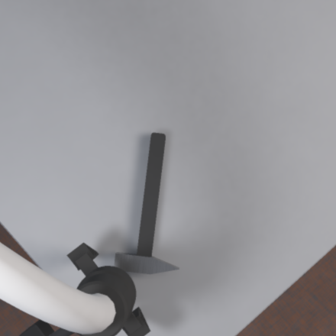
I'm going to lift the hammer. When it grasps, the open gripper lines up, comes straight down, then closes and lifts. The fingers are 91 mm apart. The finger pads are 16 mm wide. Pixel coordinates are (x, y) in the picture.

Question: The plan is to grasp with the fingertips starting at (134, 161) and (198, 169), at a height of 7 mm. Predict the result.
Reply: It swings in the fingers, since they grip too far from its center of mass.
